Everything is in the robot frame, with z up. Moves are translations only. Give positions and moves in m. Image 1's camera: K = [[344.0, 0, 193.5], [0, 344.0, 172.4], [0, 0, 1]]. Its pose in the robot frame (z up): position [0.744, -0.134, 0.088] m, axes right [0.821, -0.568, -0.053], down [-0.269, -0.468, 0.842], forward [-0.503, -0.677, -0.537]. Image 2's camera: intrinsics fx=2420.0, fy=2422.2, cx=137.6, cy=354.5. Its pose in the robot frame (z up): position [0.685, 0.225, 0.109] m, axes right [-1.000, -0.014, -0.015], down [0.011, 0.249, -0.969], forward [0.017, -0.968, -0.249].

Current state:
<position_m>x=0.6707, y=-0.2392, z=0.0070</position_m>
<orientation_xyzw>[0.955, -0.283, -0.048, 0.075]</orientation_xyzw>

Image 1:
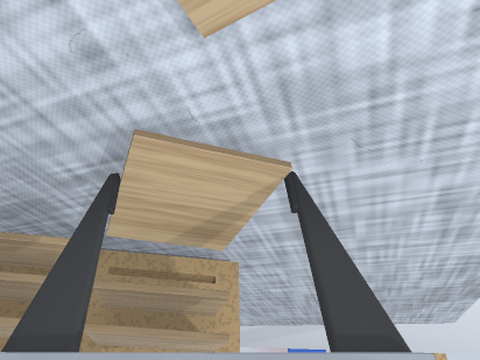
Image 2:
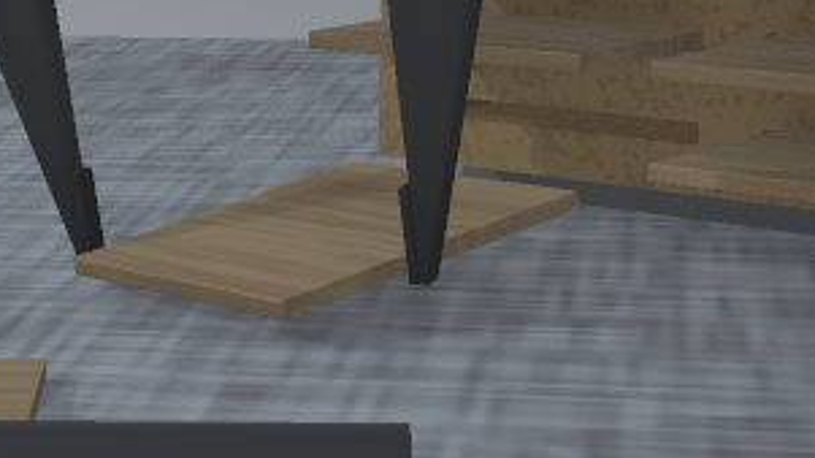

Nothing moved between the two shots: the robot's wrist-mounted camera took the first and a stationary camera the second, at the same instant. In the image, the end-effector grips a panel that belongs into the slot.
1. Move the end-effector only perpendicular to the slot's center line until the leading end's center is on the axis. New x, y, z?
x=0.6707, y=-0.2392, z=0.0160
